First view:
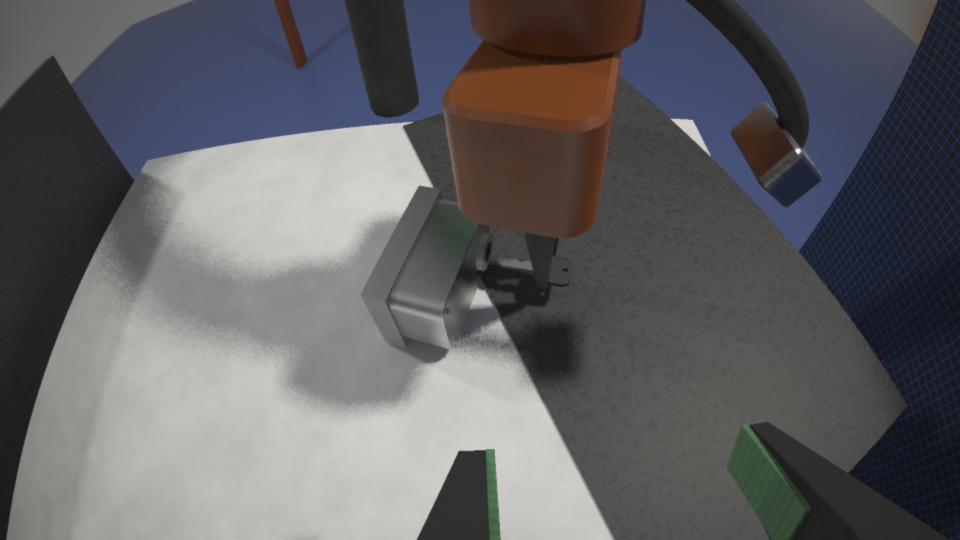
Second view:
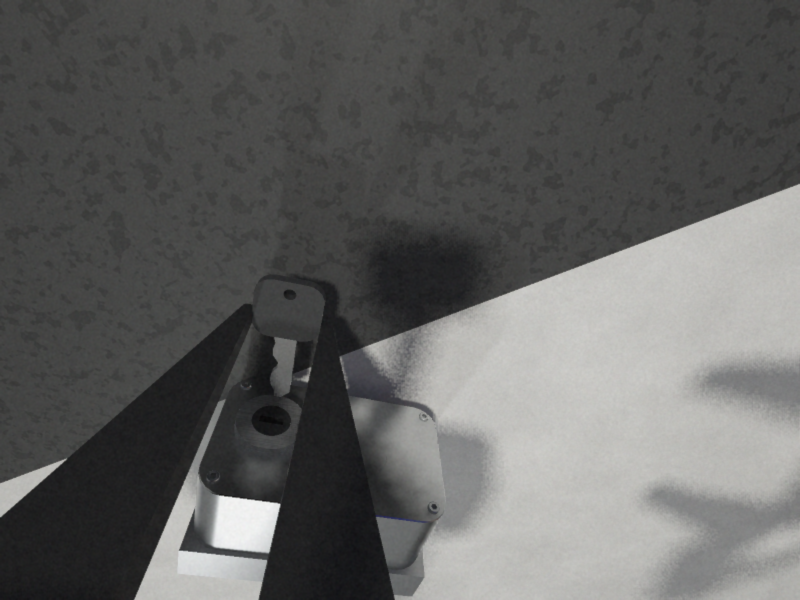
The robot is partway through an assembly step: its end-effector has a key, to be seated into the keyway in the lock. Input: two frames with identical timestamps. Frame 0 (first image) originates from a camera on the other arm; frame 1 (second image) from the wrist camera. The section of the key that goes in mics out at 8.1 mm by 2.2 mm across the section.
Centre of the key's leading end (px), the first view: [498, 260]
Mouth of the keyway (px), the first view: [487, 252]
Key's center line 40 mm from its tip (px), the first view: [557, 270]
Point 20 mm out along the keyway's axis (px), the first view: [516, 258]
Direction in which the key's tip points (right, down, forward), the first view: [-0.97, -0.18, 0.19]
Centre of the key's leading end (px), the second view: [277, 394]
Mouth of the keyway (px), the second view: [271, 420]
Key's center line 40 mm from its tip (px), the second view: [289, 306]
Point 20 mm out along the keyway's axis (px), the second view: [279, 381]
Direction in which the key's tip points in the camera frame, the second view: [-0.23, 0.83, 0.51]
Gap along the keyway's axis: 7.3 mm
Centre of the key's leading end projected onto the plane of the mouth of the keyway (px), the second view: [275, 407]
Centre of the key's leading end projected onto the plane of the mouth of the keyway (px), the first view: [488, 258]
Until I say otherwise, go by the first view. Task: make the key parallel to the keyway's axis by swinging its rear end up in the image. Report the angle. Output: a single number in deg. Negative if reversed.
-2.2
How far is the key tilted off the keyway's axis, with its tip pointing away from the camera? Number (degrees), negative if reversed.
-2.3
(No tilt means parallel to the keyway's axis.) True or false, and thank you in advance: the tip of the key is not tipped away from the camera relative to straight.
True
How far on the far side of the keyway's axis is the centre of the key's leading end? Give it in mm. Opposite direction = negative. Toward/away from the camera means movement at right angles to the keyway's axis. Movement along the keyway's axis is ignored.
5.1
